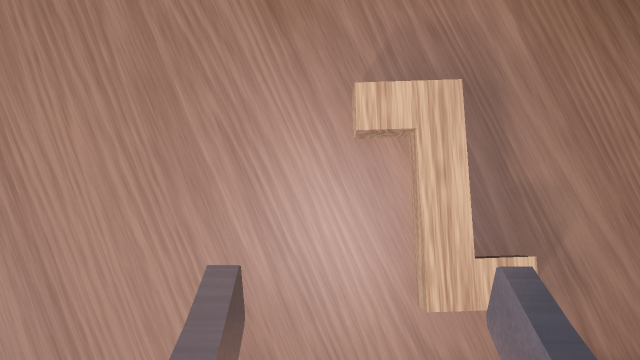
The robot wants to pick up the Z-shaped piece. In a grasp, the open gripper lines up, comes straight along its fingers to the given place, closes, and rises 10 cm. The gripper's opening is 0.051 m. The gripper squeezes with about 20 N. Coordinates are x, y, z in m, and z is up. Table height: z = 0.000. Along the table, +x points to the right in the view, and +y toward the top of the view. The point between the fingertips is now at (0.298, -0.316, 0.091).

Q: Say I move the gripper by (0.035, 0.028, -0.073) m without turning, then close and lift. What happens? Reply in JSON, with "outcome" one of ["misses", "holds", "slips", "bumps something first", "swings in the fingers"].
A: {"outcome": "holds"}
